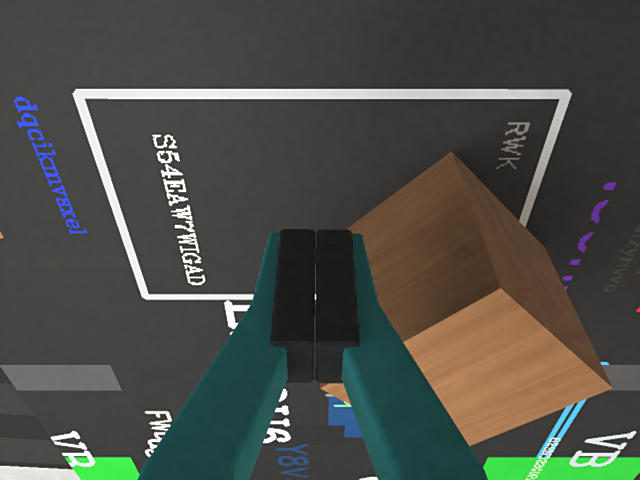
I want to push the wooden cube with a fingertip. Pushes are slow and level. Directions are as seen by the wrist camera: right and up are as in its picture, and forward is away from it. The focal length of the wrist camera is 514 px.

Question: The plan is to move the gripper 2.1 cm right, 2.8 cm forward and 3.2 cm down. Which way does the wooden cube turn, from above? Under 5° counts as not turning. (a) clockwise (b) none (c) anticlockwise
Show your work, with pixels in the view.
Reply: The push goes from [315, 249] to [388, 357].
In the view, it goes mostly down.
The center of mass is at [447, 309]. Projected to the push's height, it's at [462, 373].
The push's line passes left of the center of mass.
Pushing down, left of the center of mass, turns it counterclockwise.
Answer: c

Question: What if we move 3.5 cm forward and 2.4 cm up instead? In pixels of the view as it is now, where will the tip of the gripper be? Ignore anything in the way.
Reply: [316, 167]

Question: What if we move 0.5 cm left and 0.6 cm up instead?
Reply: [296, 224]

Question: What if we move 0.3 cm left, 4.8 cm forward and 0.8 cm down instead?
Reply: [306, 271]

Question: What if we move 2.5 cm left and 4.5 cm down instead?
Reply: [210, 443]

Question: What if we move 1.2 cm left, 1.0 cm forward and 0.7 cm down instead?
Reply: [269, 276]

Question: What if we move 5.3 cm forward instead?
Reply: [317, 246]
